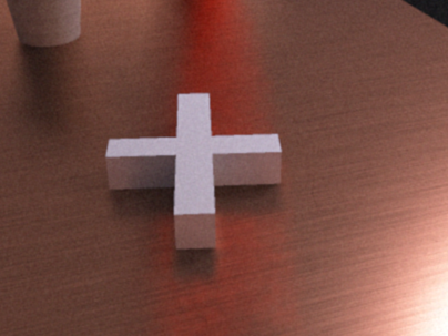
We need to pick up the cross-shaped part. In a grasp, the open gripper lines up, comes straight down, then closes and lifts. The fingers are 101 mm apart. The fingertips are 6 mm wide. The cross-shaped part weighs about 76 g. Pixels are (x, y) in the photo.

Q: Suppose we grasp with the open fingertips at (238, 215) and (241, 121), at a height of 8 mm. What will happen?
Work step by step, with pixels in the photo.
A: Way in: clear.
The fingers overlap it by 13 mm from their tips.
Width at the pads: 19 mm
Once gripped, the pads press on it about 5° from head-on.
Weight: about 76 g
Center of mass: (194, 161), 26 mm horizontally from the middle of where it's gripped
The pads can hold that.
Answer: It's held firmly, and lifts cleanly.
